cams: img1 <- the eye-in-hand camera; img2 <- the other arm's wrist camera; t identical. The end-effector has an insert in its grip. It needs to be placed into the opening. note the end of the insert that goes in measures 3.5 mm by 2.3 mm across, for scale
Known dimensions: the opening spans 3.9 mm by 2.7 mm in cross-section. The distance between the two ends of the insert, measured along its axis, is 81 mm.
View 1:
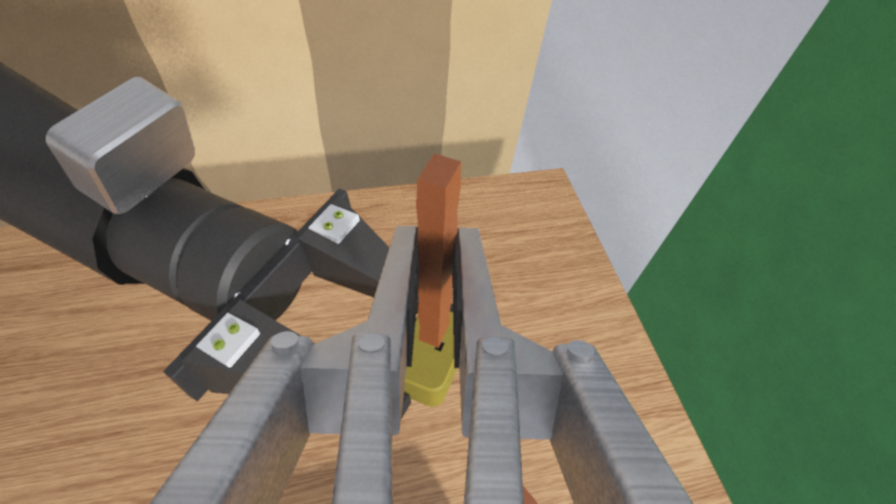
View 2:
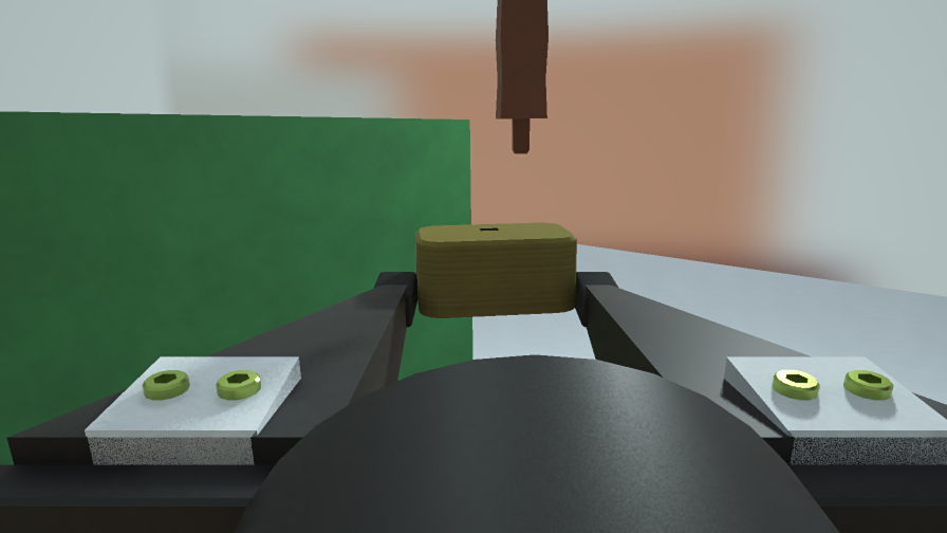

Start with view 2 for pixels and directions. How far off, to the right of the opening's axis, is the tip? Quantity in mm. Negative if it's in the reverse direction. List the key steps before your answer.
Tip at (520, 153), opening at (489, 229)
Gap along the axis ≈ 16.6 mm
Pushed straight in, it lands at (520, 228)
Its miss has a component of 31.0 px to the right
Scale that way ≈ 4.44 px/mm
Offset = 31.0 / 4.44 = 7.0 mm
Answer: +7.0
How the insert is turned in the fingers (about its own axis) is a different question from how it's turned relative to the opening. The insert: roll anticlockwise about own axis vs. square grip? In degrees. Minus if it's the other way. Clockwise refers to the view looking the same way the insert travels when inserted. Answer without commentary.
-21
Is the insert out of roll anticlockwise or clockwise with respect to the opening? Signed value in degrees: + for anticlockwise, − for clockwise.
0
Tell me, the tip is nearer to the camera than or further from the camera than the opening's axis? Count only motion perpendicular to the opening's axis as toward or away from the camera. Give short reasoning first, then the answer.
View 2: tip at (520, 153), opening at (489, 229)
View 1: tip at (433, 341), opening at (439, 346)
Let g be the gap along the axis, d the offset away from view 2's camera, and s the offset to the right in view 2
s ≈ 7.0 mm
In view 2 it looks 16.6 mm out along the axis: 0.98 g + 0.18 d = 16.6
In view 1 it looks -2.0 mm across the axis (right is positive): 0.87 d - 0.49 s = -2.0
Solving: g = 16.6 mm, d = 1.6 mm
Answer: further
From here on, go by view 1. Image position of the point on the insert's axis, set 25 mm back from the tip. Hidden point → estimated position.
(435, 304)
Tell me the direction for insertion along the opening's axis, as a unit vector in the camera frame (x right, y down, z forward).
[-0.04, 0.62, 0.78]
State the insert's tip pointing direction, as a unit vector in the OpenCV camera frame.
[-0.04, 0.62, 0.78]
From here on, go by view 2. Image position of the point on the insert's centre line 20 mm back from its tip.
(521, 58)
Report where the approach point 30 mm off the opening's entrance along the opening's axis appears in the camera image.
(488, 90)
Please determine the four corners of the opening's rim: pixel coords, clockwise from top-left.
(479, 228), (496, 228), (498, 230), (481, 230)
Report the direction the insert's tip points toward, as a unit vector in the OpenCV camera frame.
[0.01, 0.97, 0.23]
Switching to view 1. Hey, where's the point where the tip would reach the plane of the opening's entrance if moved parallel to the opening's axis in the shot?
(433, 362)
